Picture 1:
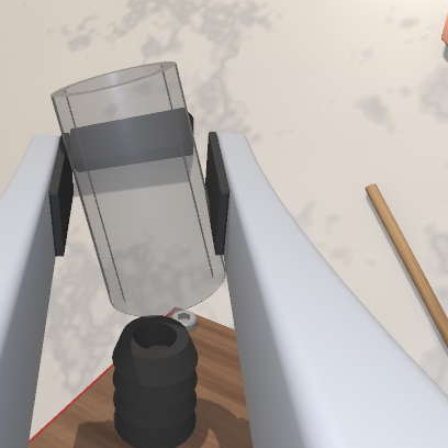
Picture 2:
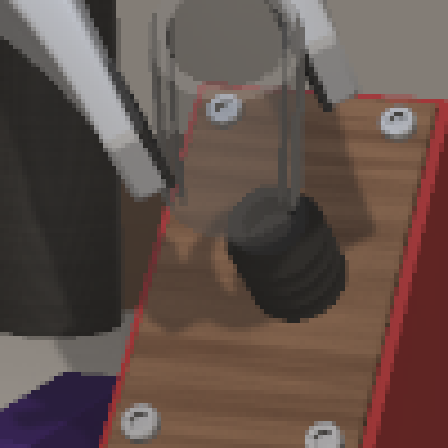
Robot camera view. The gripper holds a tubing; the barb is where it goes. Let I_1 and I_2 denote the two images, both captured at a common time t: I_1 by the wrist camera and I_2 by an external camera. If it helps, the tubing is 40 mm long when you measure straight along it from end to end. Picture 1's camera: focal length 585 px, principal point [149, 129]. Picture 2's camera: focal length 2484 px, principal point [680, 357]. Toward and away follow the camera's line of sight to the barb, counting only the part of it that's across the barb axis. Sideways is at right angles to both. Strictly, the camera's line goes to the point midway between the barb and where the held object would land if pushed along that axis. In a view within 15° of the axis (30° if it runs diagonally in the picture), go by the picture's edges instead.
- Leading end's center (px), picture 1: [167, 283]
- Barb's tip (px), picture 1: [155, 335]
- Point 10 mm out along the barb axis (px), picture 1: [155, 291]
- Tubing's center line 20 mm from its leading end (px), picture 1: [141, 183]
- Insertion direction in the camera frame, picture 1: [0.00, 0.95, 0.31]
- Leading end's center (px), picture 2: [231, 180]
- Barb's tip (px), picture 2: [268, 220]
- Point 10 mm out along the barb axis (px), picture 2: [251, 189]
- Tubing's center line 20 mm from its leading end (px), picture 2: [229, 111]
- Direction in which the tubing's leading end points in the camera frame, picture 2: [-0.14, 0.46, 0.87]
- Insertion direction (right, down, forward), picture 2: [0.11, 0.44, 0.89]
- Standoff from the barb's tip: 12.6 mm
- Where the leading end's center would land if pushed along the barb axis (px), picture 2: [252, 219]
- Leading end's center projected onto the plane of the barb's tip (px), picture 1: [166, 340]
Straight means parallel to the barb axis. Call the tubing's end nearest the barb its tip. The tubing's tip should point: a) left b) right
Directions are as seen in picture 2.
b
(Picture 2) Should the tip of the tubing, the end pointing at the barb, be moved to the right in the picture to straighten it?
Yes
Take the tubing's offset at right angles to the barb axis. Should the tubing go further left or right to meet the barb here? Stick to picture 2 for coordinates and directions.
right
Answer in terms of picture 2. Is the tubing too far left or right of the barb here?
left
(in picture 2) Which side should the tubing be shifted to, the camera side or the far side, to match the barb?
The camera side, 1.5 mm.
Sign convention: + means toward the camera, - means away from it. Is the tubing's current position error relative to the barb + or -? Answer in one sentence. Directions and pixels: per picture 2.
The error is -.
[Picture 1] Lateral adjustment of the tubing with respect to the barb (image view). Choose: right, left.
Left
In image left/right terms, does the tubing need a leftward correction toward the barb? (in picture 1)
Yes
